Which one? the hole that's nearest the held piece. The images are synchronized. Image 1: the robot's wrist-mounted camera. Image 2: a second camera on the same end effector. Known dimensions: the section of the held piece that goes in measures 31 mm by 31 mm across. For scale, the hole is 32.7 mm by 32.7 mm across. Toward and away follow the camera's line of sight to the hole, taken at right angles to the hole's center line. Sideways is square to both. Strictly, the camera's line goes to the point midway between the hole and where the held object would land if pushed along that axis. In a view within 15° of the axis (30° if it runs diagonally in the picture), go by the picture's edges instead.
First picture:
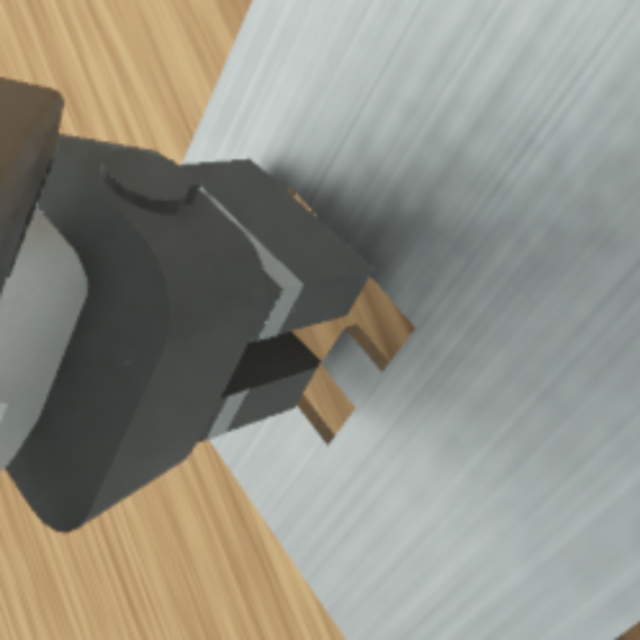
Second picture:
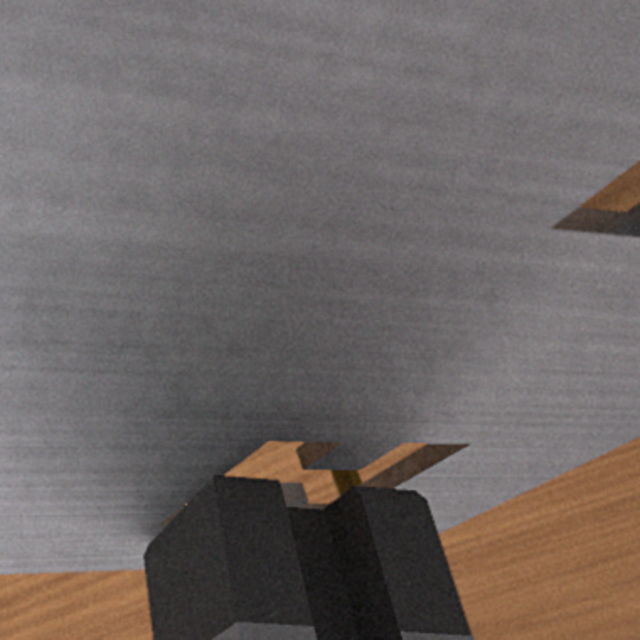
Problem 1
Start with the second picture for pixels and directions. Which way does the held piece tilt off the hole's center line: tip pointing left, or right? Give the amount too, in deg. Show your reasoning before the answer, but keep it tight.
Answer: Tip at (272, 519)
10 mm back along its center line: (287, 590)
If it were straight, that would be at (294, 590)
The difference has a component of 6.8 px left
At about 7.14 px/mm, that's 6.8 / 7.14 = 1.0 mm
Its back end leans asin(1.0 / 10) = 6° that way, so its tip points right
So: Right, 6°

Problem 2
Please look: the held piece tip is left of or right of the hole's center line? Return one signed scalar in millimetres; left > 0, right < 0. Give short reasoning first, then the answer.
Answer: Tip at (272, 519), hole at (306, 486)
Gap along the axis ≈ 2.1 mm
Pushed straight in, it lands at (267, 505)
Its miss has a component of 42.2 px left
Scale that way ≈ 6.87 px/mm
Offset = 42.2 / 6.87 = 6.1 mm
So: 6.1

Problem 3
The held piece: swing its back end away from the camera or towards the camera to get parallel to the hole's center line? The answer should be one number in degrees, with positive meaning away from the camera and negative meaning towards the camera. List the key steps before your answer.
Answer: If it were straight, the held piece would be seen about 76° from end-on
It's seen about 72° from end-on
Its back end leans 76 - 72 = 4° towards the camera, so its tip points away from the camera
So: 4

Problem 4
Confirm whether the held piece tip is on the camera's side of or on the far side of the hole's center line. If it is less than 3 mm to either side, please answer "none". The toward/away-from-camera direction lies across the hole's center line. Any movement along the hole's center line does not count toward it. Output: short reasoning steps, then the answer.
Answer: The second picture: tip at (272, 519), hole at (306, 486)
The first picture: tip at (278, 281), hole at (308, 317)
Let g be the gap along the axis, d the offset away from the second picture's camera, and s the offset to the right in the second picture
s ≈ -6.1 mm
In the second picture it looks 3.4 mm out along the axis: 0.96 g + 0.27 d + 0.01 s = 3.4
In the first picture it looks -7.6 mm across the axis (down is positive): -0.42 d + 0.91 s = -7.6
Solving: g = 2.2 mm, d = 4.9 mm
So: Far side

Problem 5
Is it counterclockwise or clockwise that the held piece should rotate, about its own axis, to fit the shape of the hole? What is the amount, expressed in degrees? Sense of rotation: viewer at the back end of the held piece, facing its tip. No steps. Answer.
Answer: Clockwise, 7°
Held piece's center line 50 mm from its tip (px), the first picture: (38, 332)
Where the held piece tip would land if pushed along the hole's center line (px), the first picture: (286, 278)
